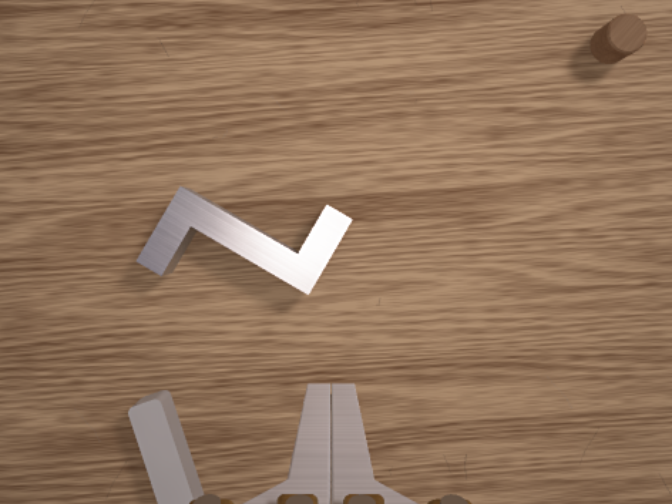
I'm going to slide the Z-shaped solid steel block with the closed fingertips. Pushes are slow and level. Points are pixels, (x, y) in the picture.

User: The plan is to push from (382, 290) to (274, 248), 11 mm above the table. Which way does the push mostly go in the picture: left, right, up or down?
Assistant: left

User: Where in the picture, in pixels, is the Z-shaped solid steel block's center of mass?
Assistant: (247, 239)

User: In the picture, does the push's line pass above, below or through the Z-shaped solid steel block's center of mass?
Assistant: Through it

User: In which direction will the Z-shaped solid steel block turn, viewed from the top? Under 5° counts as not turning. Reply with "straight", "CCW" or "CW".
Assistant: straight
